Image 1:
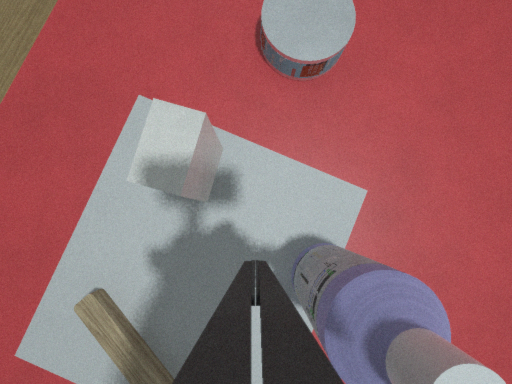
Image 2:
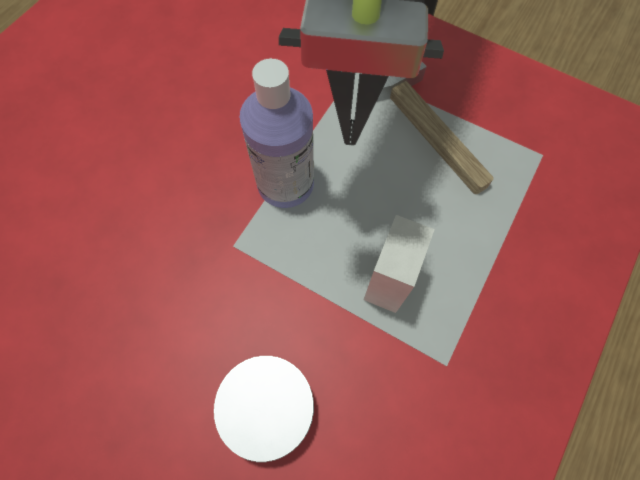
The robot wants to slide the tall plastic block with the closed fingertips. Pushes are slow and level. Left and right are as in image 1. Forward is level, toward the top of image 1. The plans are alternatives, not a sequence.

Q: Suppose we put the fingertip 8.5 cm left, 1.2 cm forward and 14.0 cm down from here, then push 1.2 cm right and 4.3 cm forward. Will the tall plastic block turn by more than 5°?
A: Yes

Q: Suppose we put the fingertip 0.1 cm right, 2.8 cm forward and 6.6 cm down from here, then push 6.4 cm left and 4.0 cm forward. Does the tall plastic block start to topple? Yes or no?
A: Yes

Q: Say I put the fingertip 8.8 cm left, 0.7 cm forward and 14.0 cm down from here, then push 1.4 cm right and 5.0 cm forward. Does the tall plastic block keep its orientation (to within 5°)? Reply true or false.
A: false

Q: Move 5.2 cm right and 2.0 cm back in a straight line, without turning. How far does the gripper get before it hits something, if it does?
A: About 4.4 cm
